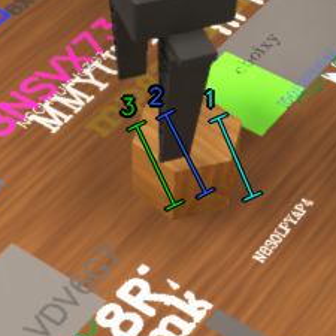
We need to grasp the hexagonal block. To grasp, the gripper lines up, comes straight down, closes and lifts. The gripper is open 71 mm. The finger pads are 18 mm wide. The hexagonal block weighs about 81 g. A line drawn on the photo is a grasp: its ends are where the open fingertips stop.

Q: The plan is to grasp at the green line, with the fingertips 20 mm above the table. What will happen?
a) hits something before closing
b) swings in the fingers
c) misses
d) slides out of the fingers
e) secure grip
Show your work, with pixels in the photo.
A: Open fingertips: (136, 125) and (174, 205)
Way in: clear.
The fingers overlap it by 23 mm from their tips.
Width at the pads: 59 mm
Once gripped, the pads press on it head-on.
Weight: about 81 g
Center of mass: (186, 156), 21 mm horizontally from the middle of where it's gripped
The pads can hold that.
Answer: e
